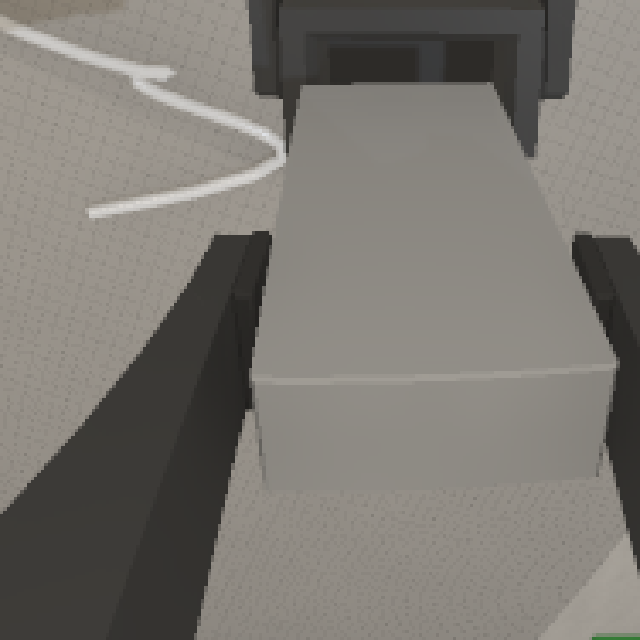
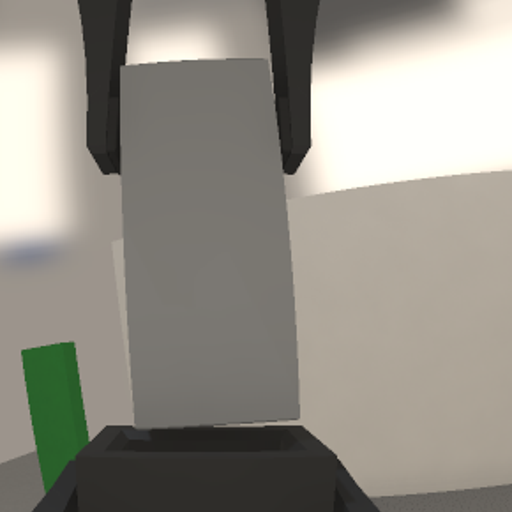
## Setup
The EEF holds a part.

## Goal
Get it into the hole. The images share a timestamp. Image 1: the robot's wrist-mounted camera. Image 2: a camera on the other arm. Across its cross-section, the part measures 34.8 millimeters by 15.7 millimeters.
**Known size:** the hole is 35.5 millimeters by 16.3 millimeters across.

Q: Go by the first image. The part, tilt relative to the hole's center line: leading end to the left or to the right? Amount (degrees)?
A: 3° left
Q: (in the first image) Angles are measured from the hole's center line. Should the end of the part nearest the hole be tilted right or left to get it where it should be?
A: right
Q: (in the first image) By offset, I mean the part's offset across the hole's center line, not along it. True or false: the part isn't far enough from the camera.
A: False
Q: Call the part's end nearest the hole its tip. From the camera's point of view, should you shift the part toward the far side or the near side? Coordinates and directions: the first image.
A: The near side
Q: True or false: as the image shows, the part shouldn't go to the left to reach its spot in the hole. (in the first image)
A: True
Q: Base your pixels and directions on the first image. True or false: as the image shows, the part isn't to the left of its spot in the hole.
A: False
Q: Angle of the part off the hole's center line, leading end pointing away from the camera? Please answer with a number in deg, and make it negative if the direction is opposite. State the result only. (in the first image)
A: 0
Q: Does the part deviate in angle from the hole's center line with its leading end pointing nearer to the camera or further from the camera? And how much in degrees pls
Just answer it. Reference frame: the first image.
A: 0°
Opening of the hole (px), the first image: [411, 85]
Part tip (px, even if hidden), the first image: [396, 122]
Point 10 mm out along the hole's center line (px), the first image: [411, 103]
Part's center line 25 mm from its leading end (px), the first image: [403, 180]
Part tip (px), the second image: [216, 419]
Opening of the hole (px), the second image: [205, 440]
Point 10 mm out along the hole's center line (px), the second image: [205, 393]
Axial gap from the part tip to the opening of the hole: 3.4 mm
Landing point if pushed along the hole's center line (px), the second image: [216, 433]
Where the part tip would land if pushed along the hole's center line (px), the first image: [397, 116]
